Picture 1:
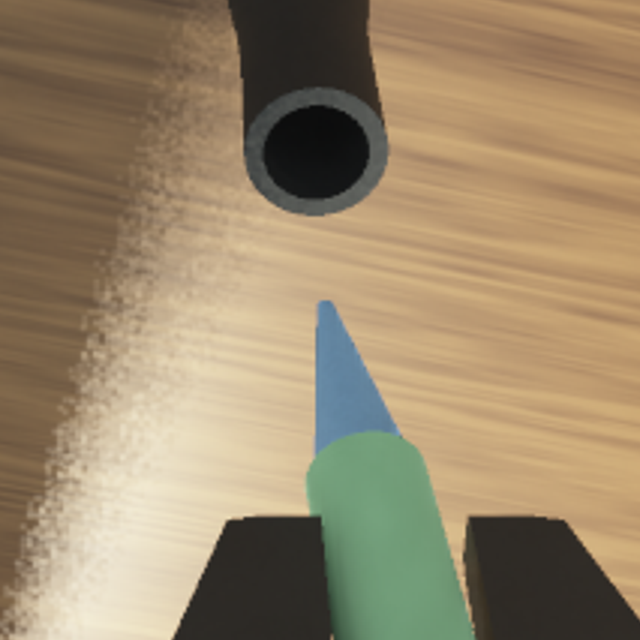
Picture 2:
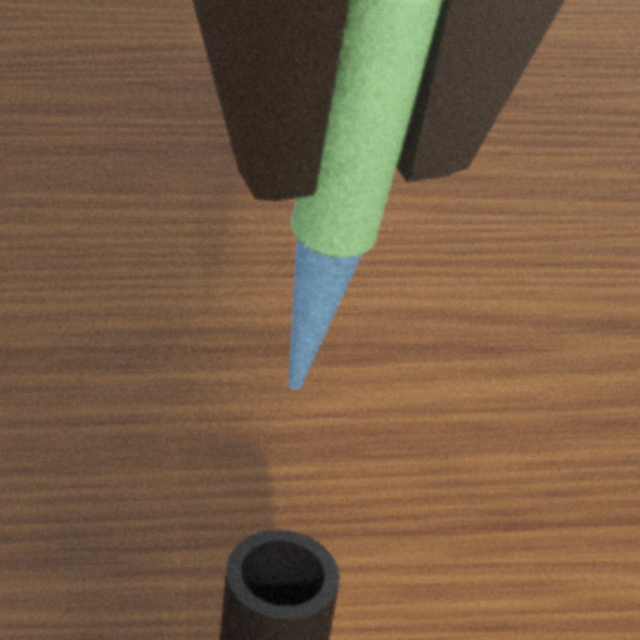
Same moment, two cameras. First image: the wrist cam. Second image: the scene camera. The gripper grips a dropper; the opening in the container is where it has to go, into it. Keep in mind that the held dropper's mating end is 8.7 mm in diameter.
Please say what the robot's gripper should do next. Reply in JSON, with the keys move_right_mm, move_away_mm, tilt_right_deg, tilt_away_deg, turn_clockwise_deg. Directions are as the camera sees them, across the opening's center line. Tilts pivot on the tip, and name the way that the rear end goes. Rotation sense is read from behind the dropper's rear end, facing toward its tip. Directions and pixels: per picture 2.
{"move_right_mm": 1.8, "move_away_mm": -1.2, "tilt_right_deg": -5, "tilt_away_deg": 0, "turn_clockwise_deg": 0}
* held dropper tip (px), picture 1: [325, 307]
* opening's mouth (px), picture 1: [316, 153]
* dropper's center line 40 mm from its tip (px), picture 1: [393, 594]
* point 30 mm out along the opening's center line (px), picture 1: [331, 290]
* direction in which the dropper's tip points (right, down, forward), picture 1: [-0.08, -0.55, 0.83]
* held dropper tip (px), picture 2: [294, 385]
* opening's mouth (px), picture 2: [282, 572]
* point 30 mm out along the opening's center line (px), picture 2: [302, 426]
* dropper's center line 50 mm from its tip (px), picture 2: [376, 58]
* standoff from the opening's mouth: 36 mm
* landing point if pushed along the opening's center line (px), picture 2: [271, 564]
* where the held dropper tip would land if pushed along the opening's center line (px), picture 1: [307, 138]
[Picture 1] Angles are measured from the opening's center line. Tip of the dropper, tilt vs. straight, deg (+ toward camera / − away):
3°
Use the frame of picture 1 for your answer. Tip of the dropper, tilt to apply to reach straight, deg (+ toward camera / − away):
-3°
